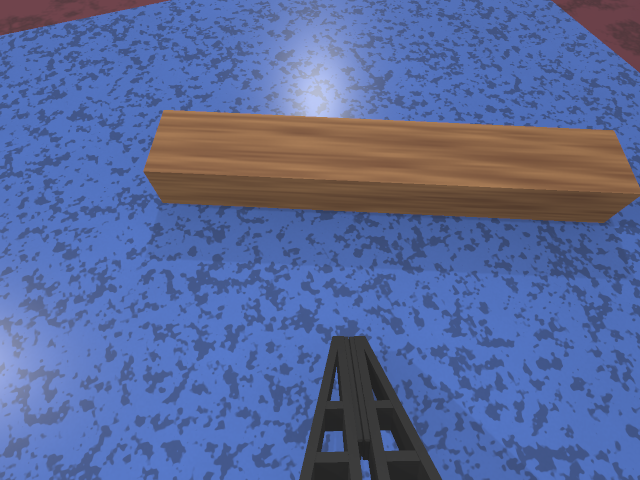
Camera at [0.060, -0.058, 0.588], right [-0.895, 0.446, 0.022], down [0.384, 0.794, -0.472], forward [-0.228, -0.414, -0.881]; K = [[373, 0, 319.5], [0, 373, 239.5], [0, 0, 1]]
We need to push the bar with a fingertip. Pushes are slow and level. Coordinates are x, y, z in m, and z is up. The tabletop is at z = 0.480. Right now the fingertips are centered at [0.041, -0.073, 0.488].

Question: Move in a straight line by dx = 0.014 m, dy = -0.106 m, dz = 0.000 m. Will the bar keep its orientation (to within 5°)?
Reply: No

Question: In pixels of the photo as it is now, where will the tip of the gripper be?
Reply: [179, 104]

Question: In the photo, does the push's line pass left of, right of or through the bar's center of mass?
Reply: Left of it

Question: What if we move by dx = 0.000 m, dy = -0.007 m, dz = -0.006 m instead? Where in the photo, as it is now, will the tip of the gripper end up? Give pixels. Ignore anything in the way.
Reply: [335, 327]

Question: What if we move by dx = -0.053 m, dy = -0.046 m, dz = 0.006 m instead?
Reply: [422, 145]

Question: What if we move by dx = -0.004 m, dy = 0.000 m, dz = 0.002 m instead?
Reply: [361, 336]
